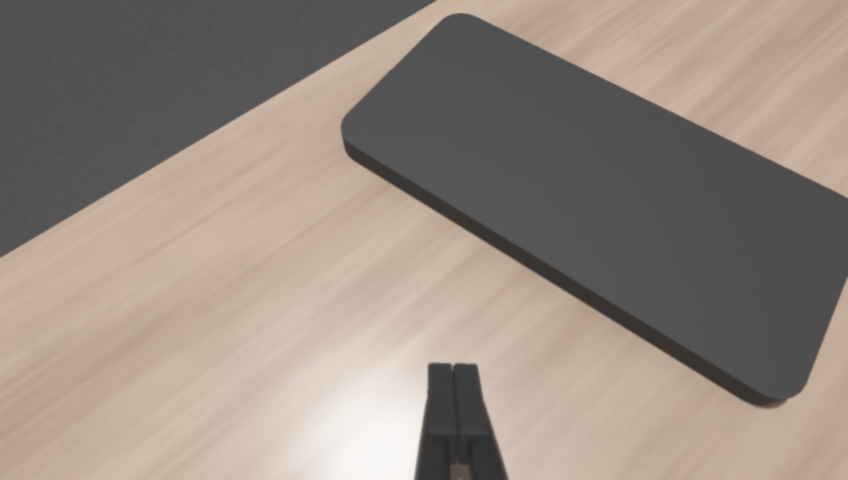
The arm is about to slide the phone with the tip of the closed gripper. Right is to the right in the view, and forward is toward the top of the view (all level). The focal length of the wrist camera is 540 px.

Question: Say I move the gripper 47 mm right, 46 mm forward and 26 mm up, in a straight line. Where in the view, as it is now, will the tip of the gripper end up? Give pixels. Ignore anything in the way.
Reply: [624, 182]

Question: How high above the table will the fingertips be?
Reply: 31 mm

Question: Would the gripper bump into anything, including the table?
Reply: No

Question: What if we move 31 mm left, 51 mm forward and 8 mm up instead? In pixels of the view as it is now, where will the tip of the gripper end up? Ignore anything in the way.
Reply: [349, 200]
